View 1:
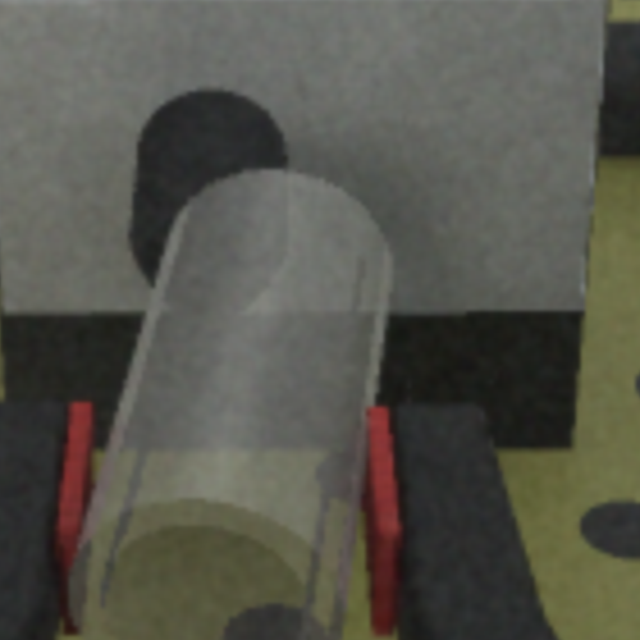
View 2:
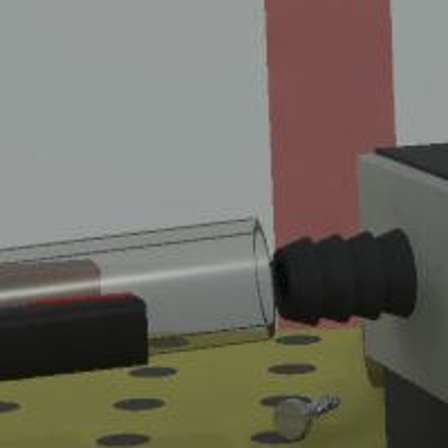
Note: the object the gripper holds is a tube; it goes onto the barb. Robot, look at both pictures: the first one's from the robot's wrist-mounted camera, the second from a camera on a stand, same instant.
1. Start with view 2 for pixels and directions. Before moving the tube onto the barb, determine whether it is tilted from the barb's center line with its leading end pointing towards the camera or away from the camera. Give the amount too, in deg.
8.0° towards

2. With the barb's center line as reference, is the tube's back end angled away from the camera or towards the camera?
away

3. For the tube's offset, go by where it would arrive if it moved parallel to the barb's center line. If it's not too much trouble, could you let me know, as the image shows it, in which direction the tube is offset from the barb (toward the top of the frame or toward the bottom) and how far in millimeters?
Toward the top of the frame, 1.2 mm

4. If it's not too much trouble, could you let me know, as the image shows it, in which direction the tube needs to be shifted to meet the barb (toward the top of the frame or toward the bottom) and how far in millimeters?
Toward the bottom of the frame, 1.2 mm

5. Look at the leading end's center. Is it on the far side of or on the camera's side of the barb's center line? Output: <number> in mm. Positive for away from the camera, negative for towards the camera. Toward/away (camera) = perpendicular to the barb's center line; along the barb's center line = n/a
-6.7
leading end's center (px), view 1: (278,265)
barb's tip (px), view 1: (208,263)
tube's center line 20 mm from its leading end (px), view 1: (250,397)
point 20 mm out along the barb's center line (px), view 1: (205,380)
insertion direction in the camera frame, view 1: [0.01, -0.50, 0.87]
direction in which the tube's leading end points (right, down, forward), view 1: [0.14, -0.55, 0.83]
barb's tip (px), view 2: (281,284)
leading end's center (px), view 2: (264,278)
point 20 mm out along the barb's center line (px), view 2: (165,294)
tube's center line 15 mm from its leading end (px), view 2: (174,289)
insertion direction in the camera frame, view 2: [0.97, -0.05, 0.26]
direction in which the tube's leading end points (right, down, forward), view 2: [0.99, -0.11, 0.13]
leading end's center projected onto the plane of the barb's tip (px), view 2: (291,275)
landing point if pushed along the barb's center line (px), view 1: (277,239)

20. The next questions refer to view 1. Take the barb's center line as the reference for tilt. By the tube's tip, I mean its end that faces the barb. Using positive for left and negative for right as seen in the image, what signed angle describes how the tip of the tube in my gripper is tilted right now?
-7.5°

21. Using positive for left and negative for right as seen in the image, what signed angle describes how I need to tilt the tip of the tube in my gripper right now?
7.5°

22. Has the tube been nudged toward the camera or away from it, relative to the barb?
Toward it

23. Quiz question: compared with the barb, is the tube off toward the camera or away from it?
Toward it
